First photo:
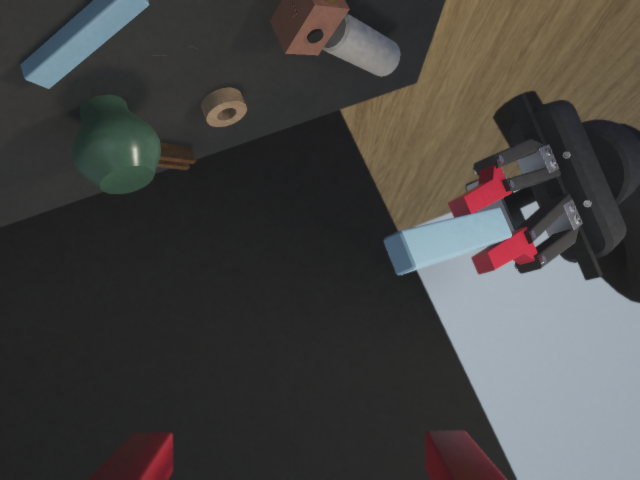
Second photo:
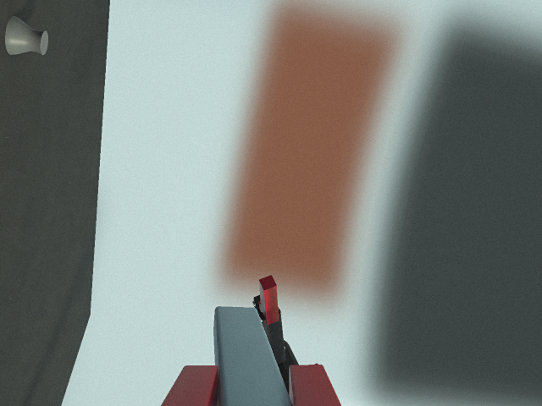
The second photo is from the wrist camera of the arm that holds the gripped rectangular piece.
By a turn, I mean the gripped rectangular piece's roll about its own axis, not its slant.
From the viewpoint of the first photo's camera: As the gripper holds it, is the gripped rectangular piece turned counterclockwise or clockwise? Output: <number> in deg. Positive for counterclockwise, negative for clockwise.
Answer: 5

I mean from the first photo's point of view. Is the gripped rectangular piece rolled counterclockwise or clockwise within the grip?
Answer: Counterclockwise

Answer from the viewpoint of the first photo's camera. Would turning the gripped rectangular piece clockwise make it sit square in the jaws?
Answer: Yes
